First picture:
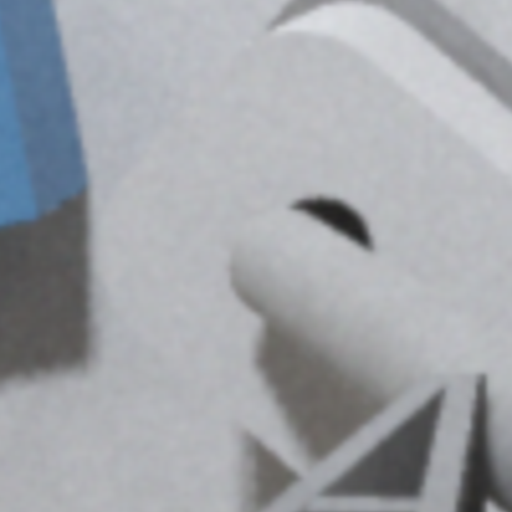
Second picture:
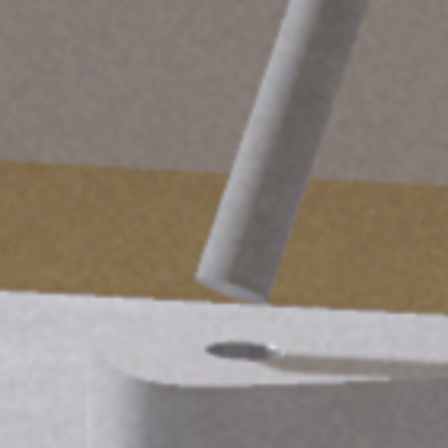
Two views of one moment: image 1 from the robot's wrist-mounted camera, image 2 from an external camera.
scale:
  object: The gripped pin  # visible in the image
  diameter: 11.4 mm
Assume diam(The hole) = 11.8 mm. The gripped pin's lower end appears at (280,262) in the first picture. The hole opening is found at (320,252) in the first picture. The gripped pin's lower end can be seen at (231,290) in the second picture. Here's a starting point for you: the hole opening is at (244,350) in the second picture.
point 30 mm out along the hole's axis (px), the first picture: (278,311)
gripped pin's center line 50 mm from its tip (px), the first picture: (468,393)
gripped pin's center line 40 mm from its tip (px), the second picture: (315,43)
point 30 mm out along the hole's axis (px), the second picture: (251,154)
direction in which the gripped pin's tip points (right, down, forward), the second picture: [-0.32, 0.95, -0.05]
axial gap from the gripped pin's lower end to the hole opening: 10 mm
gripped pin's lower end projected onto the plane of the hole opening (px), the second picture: (229,353)
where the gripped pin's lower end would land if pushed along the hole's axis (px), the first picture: (293,244)
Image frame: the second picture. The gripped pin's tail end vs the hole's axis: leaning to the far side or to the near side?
far side
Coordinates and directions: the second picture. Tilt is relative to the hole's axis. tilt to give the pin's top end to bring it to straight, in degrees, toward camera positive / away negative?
+22°
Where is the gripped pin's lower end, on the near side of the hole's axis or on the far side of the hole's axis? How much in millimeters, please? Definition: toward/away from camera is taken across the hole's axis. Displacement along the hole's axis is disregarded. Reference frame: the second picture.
near side, 2 mm
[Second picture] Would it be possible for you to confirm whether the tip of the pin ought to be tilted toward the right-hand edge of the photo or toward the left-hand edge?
It ought to be tilted toward the right-hand edge.
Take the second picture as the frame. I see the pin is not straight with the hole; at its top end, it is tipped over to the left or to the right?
It is tipped to the right.
